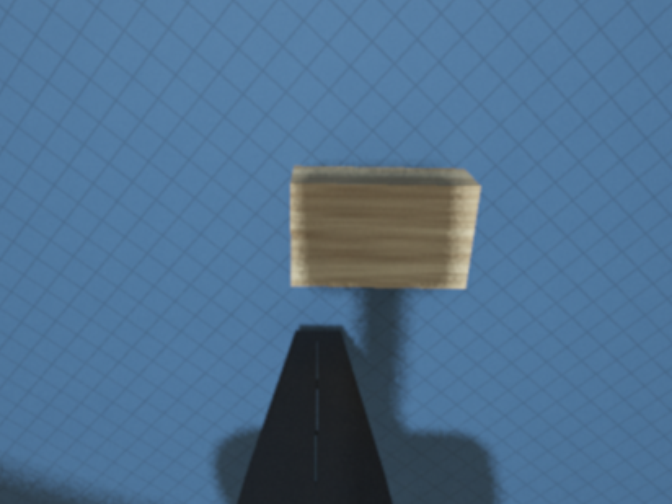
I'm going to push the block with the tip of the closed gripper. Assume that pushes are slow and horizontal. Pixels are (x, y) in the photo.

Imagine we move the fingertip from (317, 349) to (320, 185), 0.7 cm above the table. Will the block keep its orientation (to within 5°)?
No
